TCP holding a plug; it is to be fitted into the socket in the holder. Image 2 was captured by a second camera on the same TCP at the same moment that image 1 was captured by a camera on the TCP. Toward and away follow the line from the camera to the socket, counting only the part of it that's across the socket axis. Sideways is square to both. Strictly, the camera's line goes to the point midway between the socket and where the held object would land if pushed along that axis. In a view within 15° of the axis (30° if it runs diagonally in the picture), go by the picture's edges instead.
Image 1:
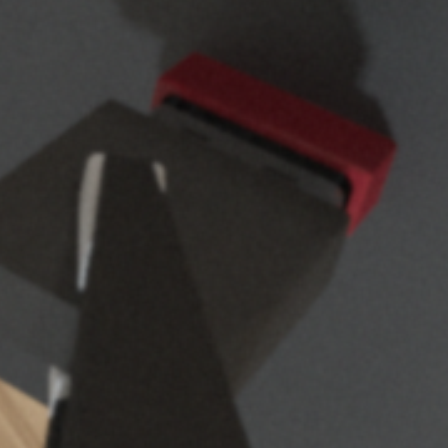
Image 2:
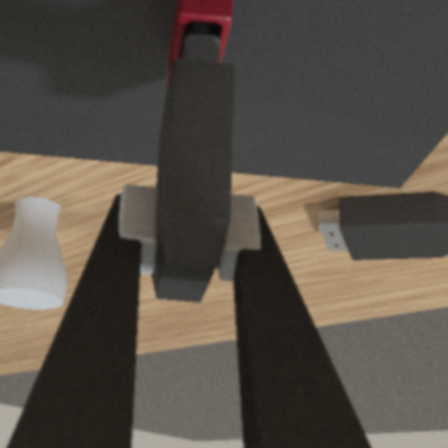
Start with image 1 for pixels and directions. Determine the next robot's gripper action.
It's lined up and straight, so guide it straight in.
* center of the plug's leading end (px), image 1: (242, 164)
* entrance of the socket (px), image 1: (251, 156)
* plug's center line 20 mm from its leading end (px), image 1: (162, 240)
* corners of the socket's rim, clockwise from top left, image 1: (163, 87), (358, 178), (341, 226), (152, 134)
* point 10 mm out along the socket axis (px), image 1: (213, 191)
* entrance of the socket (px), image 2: (196, 58)
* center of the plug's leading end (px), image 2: (196, 70)
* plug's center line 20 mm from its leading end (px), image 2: (190, 167)
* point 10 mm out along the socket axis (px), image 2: (194, 105)
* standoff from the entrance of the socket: 3 mm
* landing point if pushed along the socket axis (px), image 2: (196, 58)
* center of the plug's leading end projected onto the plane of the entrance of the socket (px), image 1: (251, 155)
